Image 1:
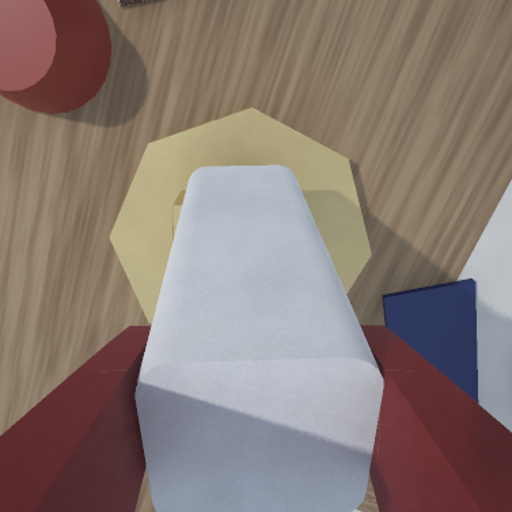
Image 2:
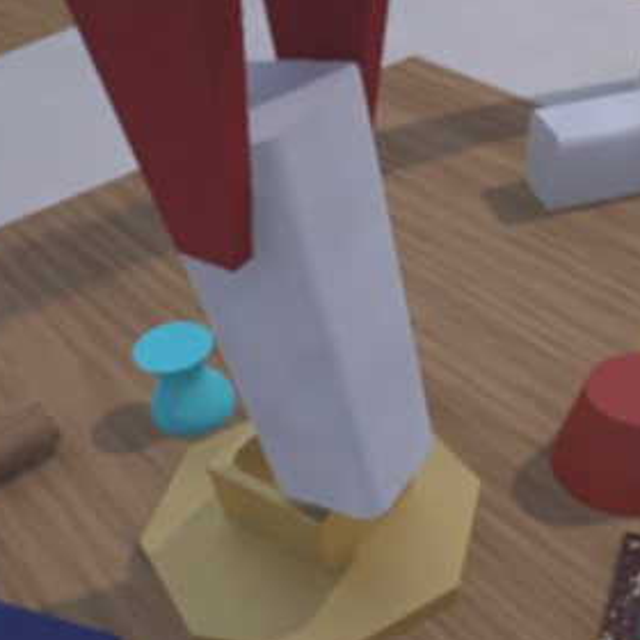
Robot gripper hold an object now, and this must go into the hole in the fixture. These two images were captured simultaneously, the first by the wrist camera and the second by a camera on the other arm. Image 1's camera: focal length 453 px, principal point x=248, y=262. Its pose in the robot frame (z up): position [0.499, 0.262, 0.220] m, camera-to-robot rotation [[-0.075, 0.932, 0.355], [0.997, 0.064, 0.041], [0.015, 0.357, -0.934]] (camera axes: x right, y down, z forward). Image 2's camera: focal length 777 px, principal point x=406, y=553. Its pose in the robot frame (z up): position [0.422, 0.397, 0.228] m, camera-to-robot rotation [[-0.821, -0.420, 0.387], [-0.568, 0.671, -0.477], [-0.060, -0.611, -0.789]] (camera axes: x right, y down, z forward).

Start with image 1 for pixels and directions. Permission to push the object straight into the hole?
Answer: Not yet. Tilt the object's tail end 6.8° closer to the camera, pivoting on its leading end. Turn it 4.9° clockwise, as seen from its tail end. Shift the object 4 mm left and 24 mm farther from the camera. Then push it straight in.
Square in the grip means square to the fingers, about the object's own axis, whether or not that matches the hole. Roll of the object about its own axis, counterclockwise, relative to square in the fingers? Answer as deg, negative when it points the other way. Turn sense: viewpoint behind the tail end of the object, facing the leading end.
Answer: -0.2
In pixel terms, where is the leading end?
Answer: x=243, y=216
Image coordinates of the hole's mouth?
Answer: x=231, y=266
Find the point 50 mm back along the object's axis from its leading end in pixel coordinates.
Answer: x=247, y=280
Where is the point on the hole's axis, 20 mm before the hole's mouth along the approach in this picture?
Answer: x=230, y=285
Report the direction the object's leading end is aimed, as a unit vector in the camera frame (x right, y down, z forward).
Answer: [-0.04, -0.46, 0.88]
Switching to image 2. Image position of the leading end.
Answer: x=356, y=463
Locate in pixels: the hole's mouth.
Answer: x=308, y=447
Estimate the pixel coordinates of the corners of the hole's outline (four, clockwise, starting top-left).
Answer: x=224, y=462, x=300, y=393, x=391, y=433, x=317, y=510
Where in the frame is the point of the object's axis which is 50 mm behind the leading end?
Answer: x=316, y=333
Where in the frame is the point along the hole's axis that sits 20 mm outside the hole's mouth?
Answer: x=298, y=404
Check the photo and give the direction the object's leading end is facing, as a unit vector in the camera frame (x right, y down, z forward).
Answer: [0.17, 0.63, 0.75]
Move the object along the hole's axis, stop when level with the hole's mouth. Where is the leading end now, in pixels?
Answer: x=359, y=480
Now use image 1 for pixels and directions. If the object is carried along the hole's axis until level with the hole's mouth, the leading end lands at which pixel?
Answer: x=242, y=211
